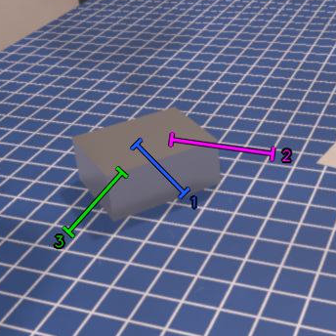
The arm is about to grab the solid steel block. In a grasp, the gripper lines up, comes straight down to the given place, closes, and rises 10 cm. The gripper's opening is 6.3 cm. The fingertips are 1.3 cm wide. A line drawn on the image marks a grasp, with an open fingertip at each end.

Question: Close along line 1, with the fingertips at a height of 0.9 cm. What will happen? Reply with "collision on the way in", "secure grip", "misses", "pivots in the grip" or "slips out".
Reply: secure grip
